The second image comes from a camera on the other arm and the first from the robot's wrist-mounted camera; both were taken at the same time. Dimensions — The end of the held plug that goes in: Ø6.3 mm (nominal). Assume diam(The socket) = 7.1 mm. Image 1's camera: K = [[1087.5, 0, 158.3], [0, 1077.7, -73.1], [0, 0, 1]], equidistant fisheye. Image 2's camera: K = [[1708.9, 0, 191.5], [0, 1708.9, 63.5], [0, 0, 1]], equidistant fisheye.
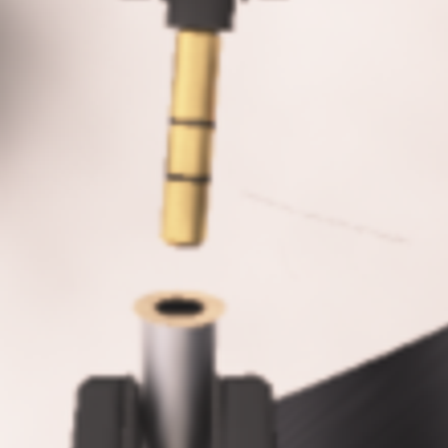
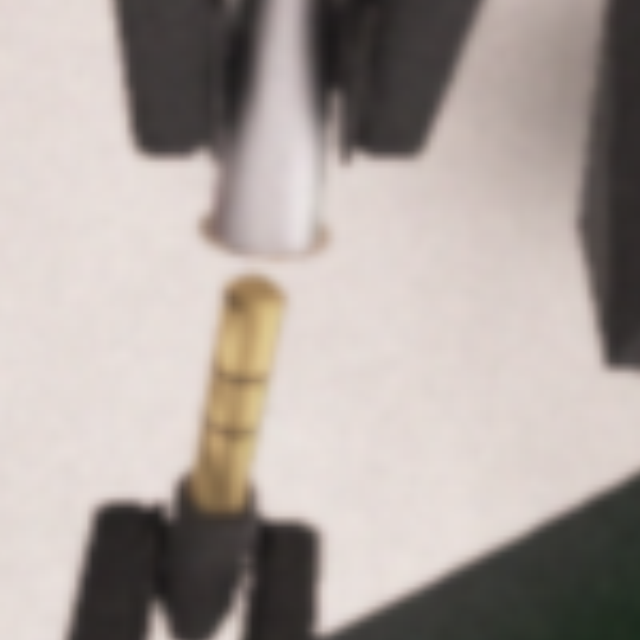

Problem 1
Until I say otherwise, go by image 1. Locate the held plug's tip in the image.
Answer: (182, 246)

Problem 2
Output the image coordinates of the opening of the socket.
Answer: (179, 307)

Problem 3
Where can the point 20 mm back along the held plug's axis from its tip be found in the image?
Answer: (193, 101)

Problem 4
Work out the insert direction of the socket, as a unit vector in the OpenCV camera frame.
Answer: [0.00, 1.00, 0.06]

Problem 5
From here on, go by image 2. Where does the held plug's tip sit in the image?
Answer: (255, 288)

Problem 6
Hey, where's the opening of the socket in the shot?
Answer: (264, 231)

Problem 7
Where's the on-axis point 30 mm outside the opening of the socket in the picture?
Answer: (238, 503)

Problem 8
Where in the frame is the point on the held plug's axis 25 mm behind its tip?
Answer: (222, 464)

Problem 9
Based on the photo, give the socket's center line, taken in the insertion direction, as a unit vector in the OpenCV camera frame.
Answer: [0.07, -0.95, -0.32]

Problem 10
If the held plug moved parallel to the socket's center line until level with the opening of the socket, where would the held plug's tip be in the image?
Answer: (262, 215)

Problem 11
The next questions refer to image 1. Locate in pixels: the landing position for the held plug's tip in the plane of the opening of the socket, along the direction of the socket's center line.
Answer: (181, 297)

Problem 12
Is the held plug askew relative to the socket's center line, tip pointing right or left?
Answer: Left

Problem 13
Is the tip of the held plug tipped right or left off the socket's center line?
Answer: Left

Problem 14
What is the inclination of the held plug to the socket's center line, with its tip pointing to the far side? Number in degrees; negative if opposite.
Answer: -14

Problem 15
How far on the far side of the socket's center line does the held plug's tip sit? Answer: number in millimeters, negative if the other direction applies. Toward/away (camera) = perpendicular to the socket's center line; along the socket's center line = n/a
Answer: 4

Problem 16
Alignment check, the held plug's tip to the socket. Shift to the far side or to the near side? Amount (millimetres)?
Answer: Near side, 4 mm

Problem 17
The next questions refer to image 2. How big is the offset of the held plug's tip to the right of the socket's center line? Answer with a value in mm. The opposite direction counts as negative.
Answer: 0
